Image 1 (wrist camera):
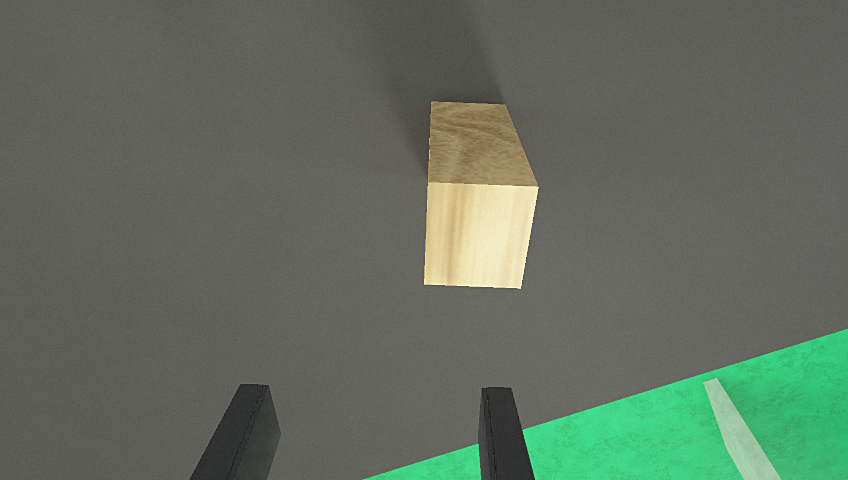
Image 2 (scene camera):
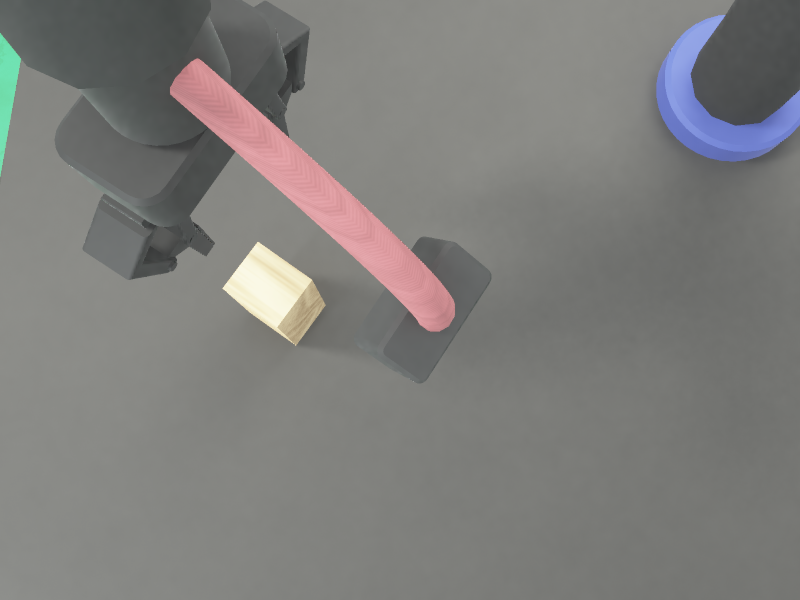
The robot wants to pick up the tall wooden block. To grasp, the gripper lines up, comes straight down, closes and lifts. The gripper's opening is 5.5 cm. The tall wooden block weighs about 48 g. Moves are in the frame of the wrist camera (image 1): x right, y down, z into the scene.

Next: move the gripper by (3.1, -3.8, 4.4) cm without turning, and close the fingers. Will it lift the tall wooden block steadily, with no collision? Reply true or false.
true

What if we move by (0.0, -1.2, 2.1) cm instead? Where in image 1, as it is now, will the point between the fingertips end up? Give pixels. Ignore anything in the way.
(383, 348)

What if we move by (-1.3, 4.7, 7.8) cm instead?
(363, 456)
